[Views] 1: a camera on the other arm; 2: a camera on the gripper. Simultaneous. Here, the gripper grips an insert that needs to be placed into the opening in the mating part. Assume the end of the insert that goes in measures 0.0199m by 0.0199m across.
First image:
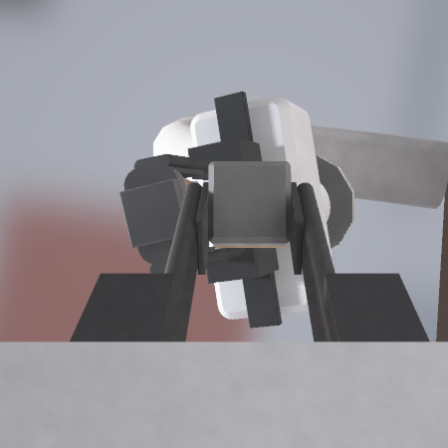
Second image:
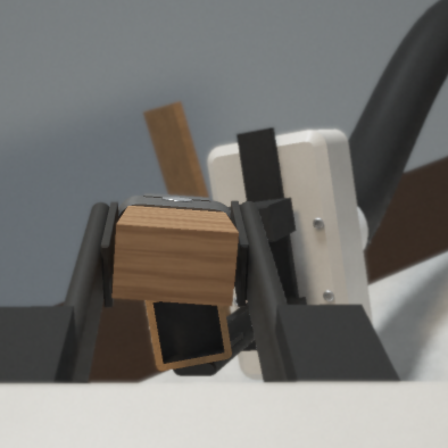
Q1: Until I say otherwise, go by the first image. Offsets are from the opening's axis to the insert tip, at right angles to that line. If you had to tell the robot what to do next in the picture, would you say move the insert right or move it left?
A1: I'd say move it right.
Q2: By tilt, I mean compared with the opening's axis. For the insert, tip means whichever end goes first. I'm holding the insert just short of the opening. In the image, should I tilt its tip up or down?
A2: Up
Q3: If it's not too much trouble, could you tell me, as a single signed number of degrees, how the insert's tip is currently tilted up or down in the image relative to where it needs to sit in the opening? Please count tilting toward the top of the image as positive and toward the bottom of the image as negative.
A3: -6°
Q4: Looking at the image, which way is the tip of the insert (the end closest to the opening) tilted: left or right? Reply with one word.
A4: left
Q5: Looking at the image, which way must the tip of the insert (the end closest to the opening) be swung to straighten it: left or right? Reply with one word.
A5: right
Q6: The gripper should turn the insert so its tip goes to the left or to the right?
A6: So the tip goes to the right.
